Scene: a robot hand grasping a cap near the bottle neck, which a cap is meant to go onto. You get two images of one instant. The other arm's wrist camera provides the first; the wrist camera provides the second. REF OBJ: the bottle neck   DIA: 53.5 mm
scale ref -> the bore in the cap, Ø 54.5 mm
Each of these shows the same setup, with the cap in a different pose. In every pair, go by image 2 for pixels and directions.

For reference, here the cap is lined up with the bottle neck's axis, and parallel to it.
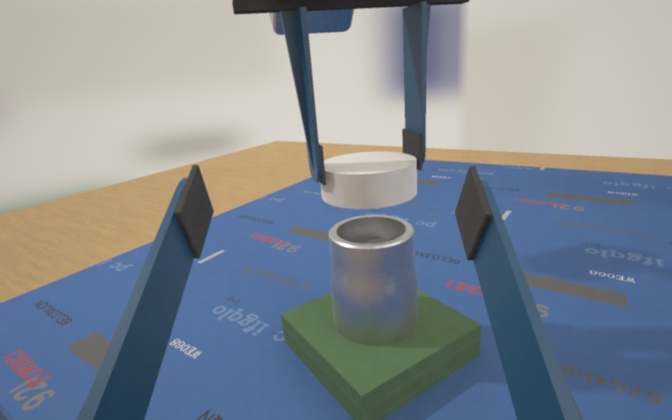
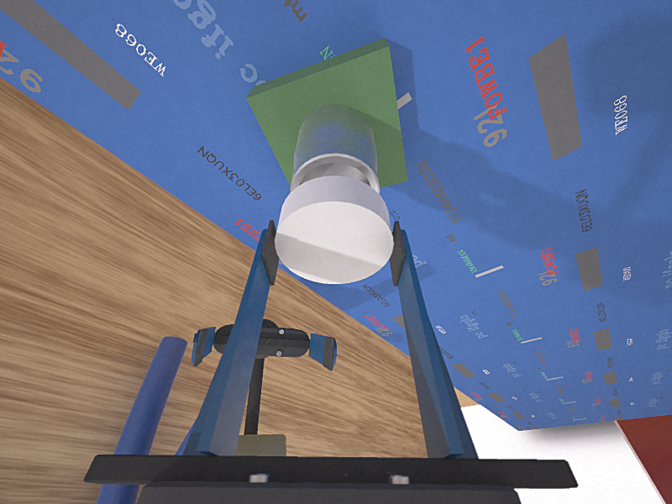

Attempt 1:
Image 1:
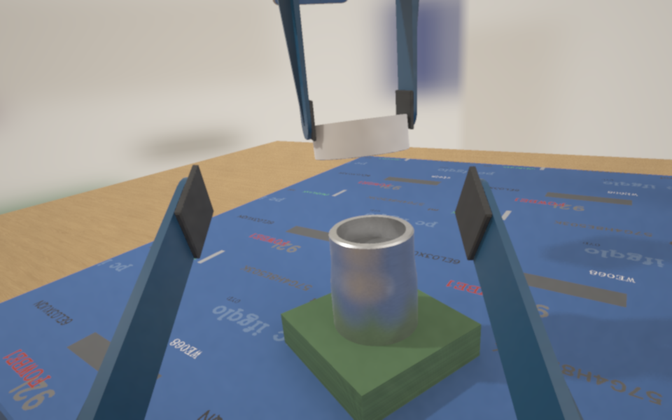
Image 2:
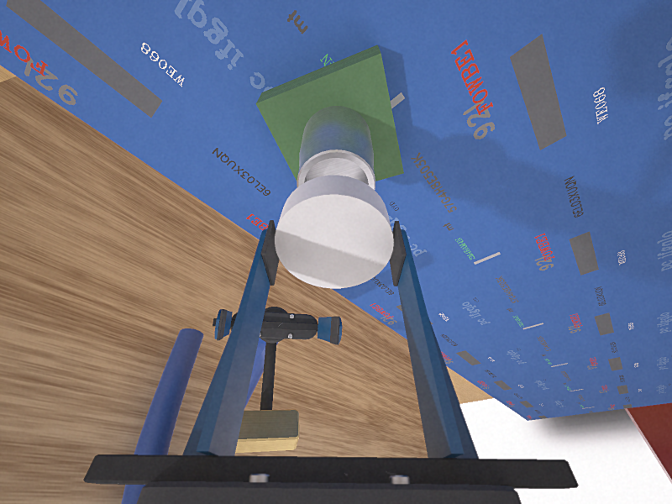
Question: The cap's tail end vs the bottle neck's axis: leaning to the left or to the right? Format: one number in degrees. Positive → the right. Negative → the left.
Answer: -1

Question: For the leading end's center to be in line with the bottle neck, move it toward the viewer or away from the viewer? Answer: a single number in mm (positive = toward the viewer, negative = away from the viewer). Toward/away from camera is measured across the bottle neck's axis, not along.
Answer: -8.3

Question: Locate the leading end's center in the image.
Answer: (334, 225)

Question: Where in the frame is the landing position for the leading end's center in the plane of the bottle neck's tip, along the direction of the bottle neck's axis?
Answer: (335, 176)

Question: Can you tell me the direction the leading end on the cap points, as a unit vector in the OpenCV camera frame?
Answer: [0.02, -0.63, 0.77]

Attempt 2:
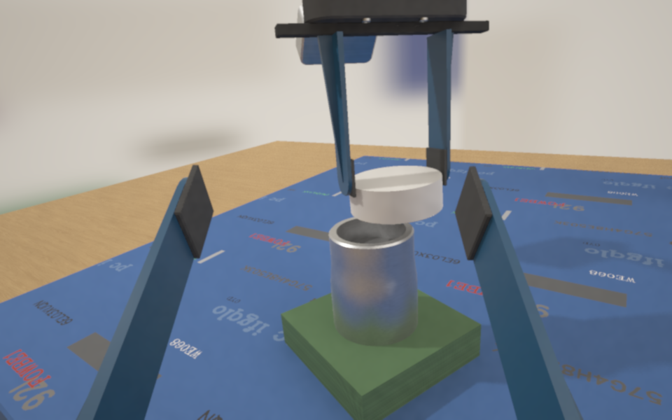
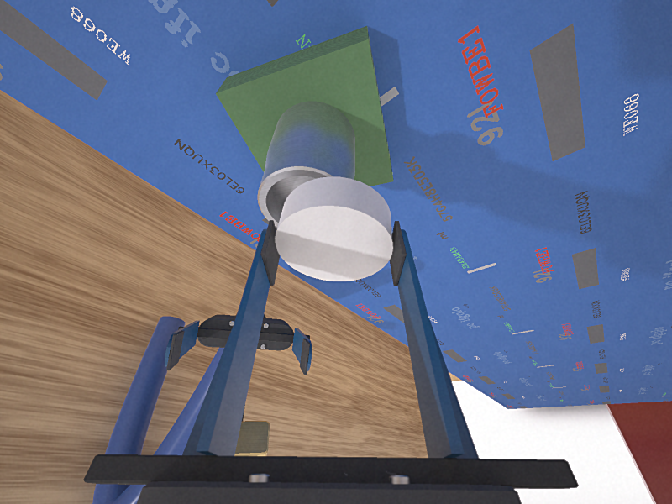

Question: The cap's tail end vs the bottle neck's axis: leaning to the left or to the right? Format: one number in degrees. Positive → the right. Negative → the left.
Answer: -2

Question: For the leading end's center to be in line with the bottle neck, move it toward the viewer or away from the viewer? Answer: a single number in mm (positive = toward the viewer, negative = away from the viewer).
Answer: -3.6

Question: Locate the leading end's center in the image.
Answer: (336, 221)

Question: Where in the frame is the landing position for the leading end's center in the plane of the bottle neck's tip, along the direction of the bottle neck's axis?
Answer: (337, 206)

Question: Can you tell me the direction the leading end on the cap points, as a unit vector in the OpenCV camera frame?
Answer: [0.08, -0.78, 0.62]

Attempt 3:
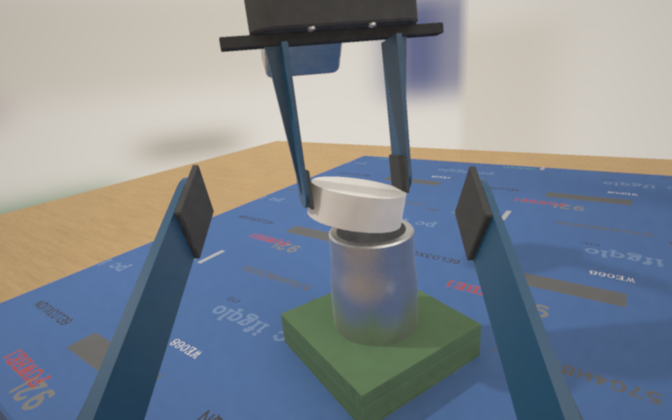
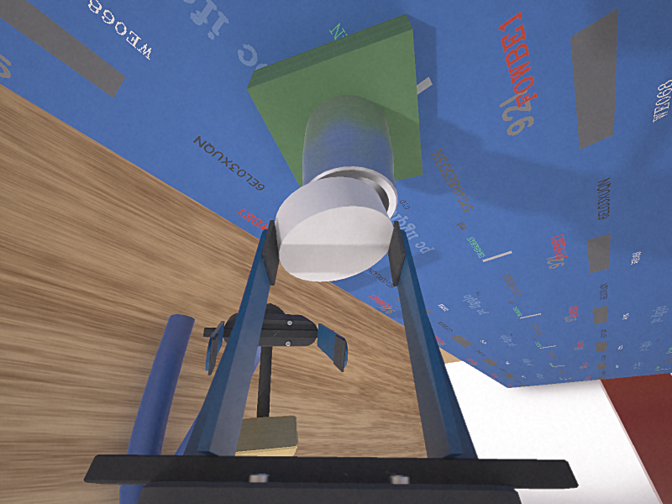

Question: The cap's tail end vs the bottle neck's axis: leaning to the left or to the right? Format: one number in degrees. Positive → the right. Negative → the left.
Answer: 13

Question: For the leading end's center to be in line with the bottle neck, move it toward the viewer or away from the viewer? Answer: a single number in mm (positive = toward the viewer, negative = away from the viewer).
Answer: 0.1

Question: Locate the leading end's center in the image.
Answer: (329, 220)

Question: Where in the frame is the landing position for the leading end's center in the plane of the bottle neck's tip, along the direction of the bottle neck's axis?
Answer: (330, 207)

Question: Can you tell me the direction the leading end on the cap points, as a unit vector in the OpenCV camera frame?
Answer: [-0.22, -0.78, 0.58]
